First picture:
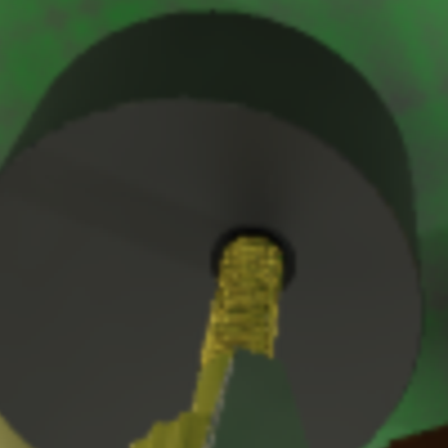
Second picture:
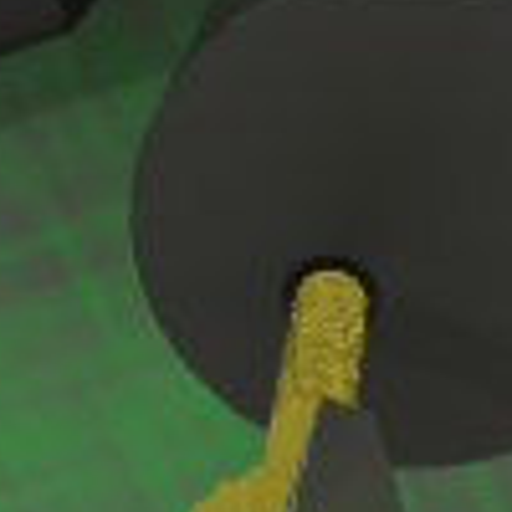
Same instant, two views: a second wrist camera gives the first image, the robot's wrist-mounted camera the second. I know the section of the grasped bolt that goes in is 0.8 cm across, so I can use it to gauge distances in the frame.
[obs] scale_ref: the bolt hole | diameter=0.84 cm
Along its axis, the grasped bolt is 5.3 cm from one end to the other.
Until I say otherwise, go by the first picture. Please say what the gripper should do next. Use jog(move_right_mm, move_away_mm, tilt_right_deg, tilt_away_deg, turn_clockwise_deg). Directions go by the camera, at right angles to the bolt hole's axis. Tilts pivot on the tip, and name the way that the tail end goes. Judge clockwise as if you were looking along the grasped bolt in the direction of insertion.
jog(0.1, 0.0, 0, 0, 0)
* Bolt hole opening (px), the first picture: (253, 262)
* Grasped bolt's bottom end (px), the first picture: (252, 262)
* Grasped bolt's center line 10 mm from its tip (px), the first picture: (245, 303)
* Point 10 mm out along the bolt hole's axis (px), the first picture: (247, 302)
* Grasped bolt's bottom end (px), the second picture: (331, 300)
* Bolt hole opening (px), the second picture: (330, 299)
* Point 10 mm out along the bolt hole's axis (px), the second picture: (322, 345)
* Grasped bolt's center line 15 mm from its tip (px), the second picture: (320, 370)
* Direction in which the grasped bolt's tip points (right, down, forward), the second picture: [0.03, -0.34, 0.94]
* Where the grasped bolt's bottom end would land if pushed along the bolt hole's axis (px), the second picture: (331, 299)
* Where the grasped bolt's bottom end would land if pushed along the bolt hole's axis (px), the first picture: (252, 262)
